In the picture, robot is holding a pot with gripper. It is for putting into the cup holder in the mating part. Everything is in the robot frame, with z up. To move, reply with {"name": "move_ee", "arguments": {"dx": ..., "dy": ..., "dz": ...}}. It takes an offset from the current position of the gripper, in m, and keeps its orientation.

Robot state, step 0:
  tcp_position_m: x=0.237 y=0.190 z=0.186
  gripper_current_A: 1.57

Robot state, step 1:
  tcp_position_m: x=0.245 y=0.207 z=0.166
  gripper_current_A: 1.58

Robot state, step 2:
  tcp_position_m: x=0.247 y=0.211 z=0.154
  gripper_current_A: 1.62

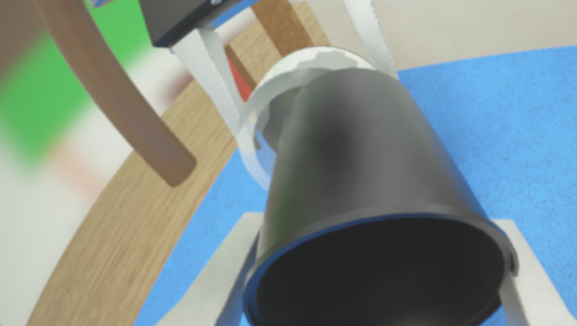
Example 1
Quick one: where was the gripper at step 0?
x=0.237 y=0.190 z=0.186
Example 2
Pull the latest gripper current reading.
1.62 A
